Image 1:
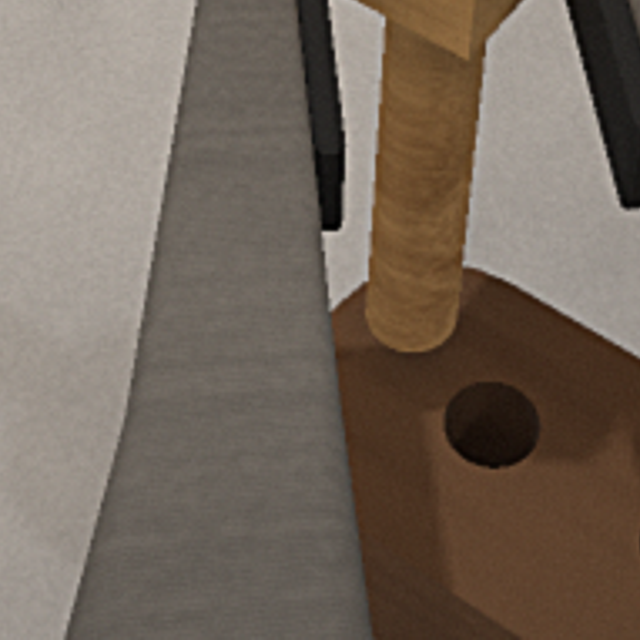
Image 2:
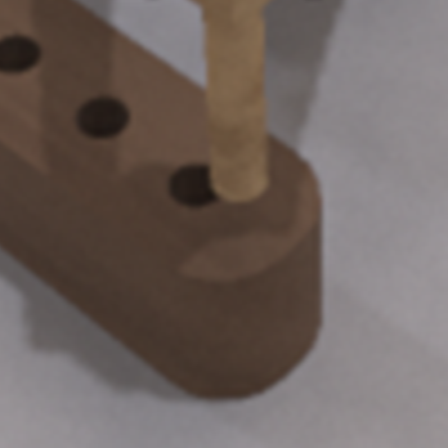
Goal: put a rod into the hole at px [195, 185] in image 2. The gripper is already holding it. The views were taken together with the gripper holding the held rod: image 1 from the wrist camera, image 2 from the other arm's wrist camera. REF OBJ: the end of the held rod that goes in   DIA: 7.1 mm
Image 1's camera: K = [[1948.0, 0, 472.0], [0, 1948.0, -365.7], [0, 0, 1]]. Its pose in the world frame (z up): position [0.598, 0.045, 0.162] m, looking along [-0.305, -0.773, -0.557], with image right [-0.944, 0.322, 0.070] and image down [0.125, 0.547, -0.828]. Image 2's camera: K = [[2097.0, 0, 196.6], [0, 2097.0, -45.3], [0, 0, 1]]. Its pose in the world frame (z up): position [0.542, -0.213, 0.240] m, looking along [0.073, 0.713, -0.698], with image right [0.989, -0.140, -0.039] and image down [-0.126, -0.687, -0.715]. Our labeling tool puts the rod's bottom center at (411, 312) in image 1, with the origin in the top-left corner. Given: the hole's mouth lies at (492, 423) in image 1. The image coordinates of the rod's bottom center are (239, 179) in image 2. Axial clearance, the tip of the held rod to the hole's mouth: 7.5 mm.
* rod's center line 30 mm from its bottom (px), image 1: (435, 36)
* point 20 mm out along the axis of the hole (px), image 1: (512, 256)
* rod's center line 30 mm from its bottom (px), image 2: (232, 14)
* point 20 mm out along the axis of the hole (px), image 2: (189, 82)
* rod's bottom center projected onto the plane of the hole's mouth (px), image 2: (241, 216)
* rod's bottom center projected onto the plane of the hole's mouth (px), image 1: (406, 372)
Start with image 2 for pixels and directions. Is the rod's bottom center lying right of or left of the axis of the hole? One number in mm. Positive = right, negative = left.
6
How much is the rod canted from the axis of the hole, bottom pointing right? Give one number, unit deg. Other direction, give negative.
0.1
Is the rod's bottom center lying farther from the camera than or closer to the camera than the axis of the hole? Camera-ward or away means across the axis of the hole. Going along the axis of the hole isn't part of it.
closer
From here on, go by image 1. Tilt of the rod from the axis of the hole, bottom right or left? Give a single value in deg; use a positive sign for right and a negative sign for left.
-0.1
